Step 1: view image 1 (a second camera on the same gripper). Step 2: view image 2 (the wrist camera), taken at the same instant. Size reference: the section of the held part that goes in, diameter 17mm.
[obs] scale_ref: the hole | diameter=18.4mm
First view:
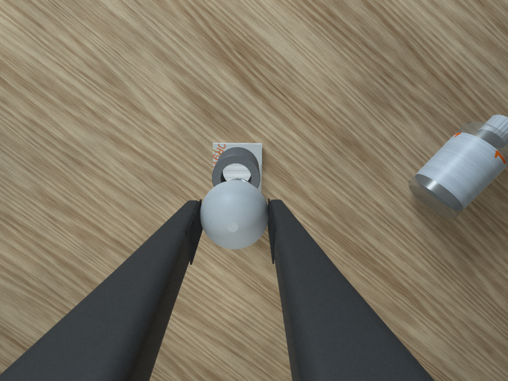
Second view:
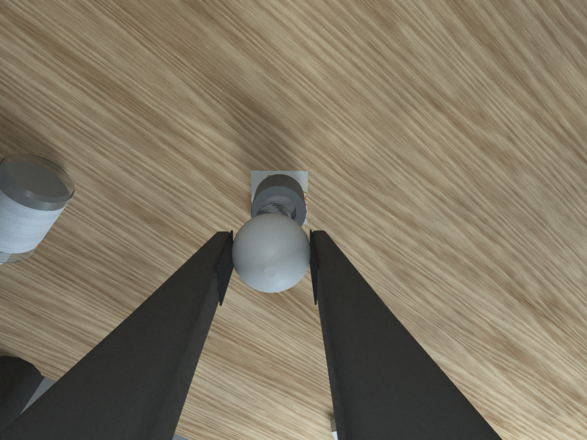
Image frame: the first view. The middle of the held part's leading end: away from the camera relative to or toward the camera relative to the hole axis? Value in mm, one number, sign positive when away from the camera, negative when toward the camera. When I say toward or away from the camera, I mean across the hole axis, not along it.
2.7
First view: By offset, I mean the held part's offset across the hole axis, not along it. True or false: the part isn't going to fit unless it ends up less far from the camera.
True
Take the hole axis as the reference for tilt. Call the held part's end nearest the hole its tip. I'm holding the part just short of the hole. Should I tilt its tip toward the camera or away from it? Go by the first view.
Toward the camera.
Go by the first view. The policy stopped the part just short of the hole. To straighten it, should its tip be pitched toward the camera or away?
Its tip should be pitched toward the camera.
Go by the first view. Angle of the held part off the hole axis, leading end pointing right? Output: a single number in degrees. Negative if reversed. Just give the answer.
1
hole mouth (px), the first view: [236, 178]
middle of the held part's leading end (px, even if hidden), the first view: [238, 192]
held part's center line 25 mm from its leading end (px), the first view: [236, 206]
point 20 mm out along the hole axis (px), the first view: [234, 188]
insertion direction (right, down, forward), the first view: [-0.01, -0.29, 0.96]
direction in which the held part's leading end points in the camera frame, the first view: [0.00, -0.26, 0.96]
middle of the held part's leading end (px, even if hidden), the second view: [273, 218]
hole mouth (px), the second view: [278, 212]
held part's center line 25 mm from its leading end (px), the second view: [272, 240]
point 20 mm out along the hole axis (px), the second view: [277, 225]
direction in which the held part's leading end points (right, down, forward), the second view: [-0.03, -0.37, 0.93]
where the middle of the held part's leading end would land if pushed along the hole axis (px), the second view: [274, 207]
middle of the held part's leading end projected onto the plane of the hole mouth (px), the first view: [239, 183]
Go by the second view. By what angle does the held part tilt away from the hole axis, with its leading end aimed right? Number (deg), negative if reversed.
-1
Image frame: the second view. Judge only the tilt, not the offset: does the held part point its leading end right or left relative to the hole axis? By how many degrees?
1° left
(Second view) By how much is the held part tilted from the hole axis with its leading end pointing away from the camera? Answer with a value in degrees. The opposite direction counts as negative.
-2
